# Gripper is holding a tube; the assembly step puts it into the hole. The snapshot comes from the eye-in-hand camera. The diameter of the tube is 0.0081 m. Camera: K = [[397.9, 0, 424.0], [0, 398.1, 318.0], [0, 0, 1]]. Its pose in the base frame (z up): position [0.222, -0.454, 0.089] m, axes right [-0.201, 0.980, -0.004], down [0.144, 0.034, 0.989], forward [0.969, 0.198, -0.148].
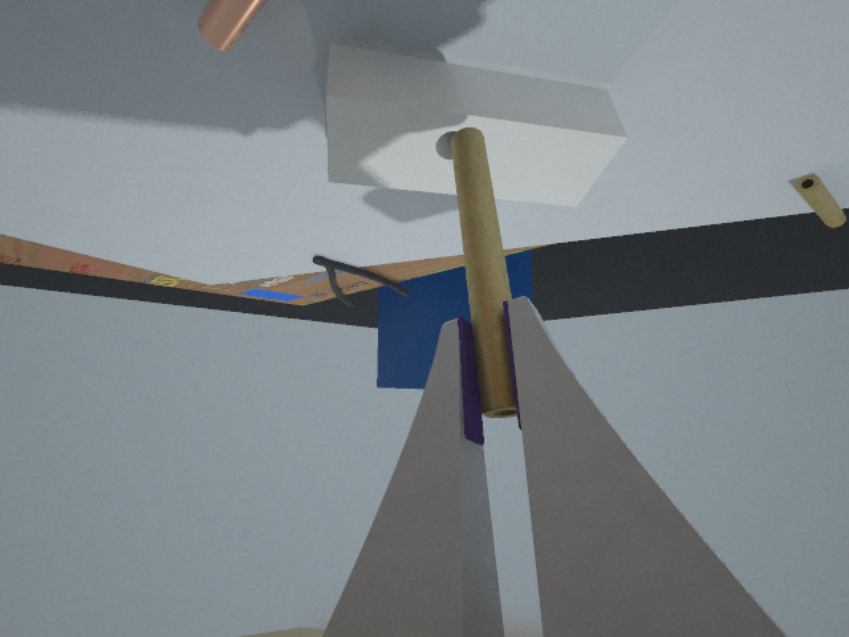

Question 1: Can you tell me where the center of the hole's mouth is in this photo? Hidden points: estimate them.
[452, 145]
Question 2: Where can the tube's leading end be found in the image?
[467, 141]
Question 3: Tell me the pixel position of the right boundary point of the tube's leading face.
[484, 138]
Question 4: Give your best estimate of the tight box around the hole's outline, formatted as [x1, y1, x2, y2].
[435, 131, 469, 159]
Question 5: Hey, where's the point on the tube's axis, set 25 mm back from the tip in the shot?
[479, 222]
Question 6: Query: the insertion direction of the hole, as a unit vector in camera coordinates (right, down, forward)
[-0.06, -0.89, 0.46]
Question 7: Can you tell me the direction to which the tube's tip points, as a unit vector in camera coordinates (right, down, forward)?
[-0.05, -0.89, 0.45]
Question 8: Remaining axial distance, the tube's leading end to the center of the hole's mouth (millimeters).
11 mm
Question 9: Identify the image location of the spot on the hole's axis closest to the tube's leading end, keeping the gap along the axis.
[456, 175]
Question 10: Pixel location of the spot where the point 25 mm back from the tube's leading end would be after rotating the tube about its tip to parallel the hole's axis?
[480, 221]
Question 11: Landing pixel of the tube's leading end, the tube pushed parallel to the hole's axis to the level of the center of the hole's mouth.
[462, 111]
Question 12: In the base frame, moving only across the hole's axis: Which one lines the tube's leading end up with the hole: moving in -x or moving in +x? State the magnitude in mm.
10 mm +x
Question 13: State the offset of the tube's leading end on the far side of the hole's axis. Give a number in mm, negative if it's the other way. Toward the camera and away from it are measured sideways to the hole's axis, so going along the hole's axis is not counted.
-10
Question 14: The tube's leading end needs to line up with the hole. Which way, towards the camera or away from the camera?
away
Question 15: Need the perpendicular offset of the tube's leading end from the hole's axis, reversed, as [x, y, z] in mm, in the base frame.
[10.1, 0.1, 3.5]
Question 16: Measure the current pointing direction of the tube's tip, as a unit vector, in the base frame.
[0.31, 0.01, -0.95]
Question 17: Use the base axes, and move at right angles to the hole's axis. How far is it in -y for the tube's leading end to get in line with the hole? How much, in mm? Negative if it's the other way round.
0
